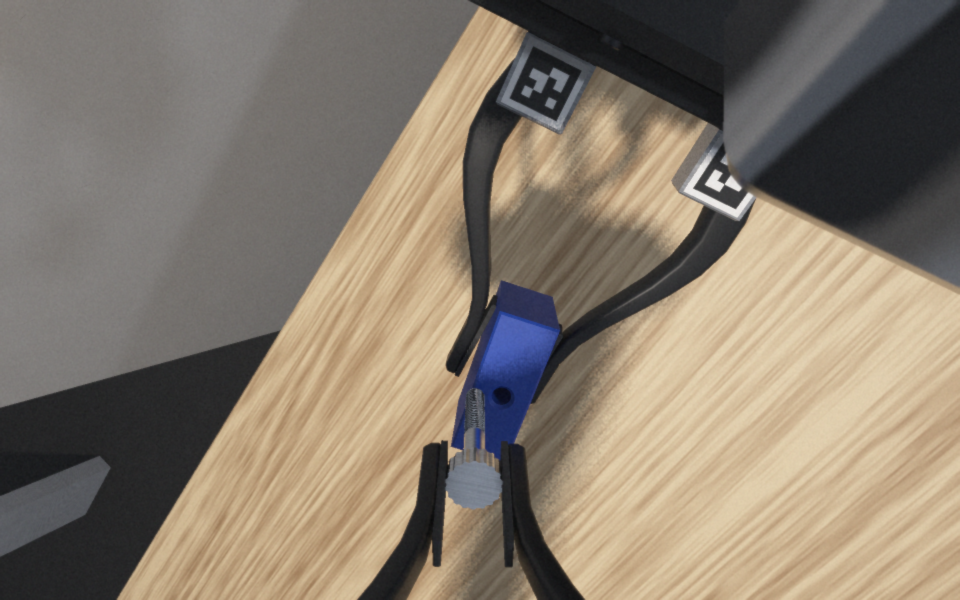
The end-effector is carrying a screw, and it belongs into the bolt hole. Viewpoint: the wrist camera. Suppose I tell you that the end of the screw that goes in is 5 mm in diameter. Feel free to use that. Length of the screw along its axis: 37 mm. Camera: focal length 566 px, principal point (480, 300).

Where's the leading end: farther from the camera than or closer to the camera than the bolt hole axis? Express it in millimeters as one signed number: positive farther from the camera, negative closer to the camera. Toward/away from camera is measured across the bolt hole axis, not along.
-0.3
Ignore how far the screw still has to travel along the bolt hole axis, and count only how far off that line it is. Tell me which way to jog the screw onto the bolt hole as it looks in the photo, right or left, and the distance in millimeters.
Right, 7.0 millimeters
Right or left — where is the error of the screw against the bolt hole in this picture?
Left
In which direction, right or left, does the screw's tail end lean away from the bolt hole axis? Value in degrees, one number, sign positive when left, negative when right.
-3
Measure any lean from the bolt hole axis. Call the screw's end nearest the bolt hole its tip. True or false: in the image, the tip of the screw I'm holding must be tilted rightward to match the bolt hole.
True
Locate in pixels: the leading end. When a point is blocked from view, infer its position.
(475, 396)
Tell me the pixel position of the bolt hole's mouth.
(501, 397)
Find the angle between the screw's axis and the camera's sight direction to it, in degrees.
29
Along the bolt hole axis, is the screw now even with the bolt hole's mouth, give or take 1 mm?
Yes
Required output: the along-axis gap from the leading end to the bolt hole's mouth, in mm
0.5
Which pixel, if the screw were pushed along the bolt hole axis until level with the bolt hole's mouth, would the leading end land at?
(475, 395)
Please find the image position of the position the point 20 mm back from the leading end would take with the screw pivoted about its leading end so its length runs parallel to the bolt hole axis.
(470, 438)
